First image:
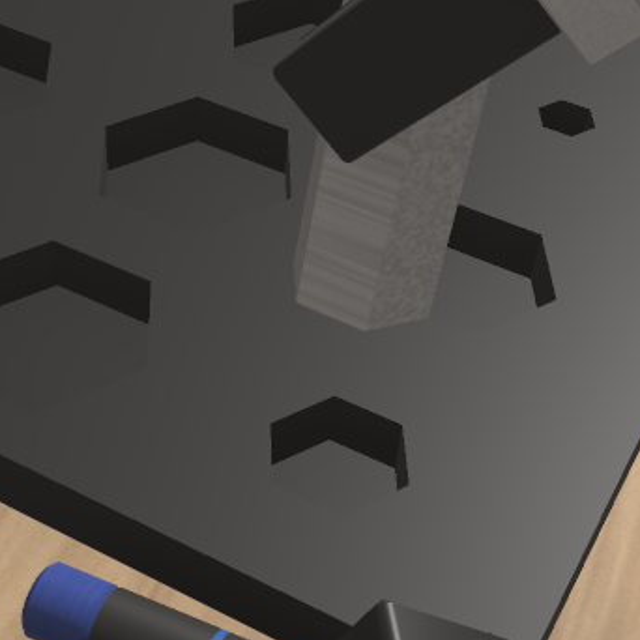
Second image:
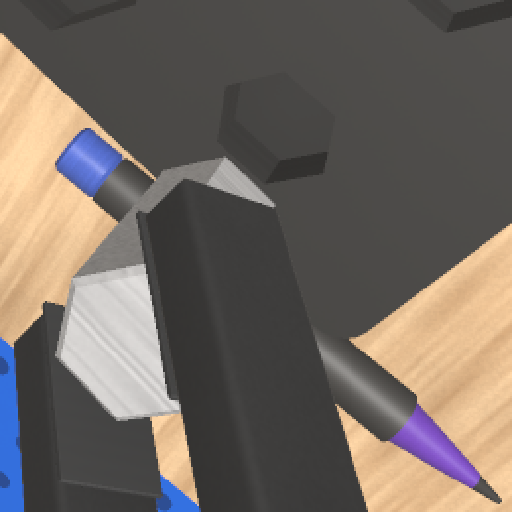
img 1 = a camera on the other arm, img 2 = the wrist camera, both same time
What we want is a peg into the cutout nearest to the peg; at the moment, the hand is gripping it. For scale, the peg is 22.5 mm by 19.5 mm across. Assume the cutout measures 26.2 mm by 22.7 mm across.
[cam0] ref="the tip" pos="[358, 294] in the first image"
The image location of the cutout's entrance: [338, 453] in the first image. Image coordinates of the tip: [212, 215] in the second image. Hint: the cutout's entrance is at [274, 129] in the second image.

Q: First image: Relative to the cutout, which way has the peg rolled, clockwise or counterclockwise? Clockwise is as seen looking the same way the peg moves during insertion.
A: clockwise

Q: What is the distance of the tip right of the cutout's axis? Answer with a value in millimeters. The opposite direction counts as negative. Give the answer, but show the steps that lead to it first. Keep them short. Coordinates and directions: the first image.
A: Tip at [358, 294], cutout at [338, 453]
Gap along the axis ≈ 37.2 mm
Pushed straight in, it lands at [338, 453]
Its miss has a component of 0.2 px right
Scale that way ≈ 5.97 px/mm
Offset = 0.2 / 5.97 = 0.0 mm
Final answer: 0.0

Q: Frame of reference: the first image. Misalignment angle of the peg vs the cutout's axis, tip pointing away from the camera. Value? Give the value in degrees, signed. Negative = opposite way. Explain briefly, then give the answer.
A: Tip at [358, 294]
20 mm back along its center line: [385, 174]
If it were straight, that would be at [371, 190]
The difference has a component of 20.1 px away from the camera
At about 4.57 px/mm, that's 20.1 / 4.57 = 4.4 mm
Its tail end leans asin(4.4 / 20) = 13° that way, so its tip points towards the camera
Final answer: -13

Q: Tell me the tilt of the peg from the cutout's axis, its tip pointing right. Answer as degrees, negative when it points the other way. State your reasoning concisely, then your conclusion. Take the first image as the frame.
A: Tip at [358, 294]
20 mm back along its center line: [385, 174]
If it were straight, that would be at [371, 190]
The difference has a component of 11.7 px right
At about 7.21 px/mm, that's 11.7 / 7.21 = 1.6 mm
Its tail end leans asin(1.6 / 20) = 5° that way, so its tip points left
Final answer: -5

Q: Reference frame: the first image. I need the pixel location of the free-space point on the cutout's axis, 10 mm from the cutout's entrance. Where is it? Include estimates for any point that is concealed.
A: [343, 414]

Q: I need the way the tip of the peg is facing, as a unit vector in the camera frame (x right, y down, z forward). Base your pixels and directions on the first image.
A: [-0.14, 0.81, 0.57]

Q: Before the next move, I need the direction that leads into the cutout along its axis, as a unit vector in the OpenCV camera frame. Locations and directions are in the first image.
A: [-0.03, 0.68, 0.73]

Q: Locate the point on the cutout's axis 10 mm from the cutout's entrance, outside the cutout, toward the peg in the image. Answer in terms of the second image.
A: [259, 149]

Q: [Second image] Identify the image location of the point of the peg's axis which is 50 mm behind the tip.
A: [134, 343]

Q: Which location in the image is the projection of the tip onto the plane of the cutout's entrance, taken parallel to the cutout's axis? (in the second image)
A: [274, 129]

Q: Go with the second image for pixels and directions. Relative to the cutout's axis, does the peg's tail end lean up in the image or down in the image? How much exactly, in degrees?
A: up, 11°

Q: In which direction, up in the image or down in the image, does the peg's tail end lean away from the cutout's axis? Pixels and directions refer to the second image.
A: up

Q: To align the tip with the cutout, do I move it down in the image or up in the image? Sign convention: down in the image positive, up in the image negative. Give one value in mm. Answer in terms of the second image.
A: 0.0
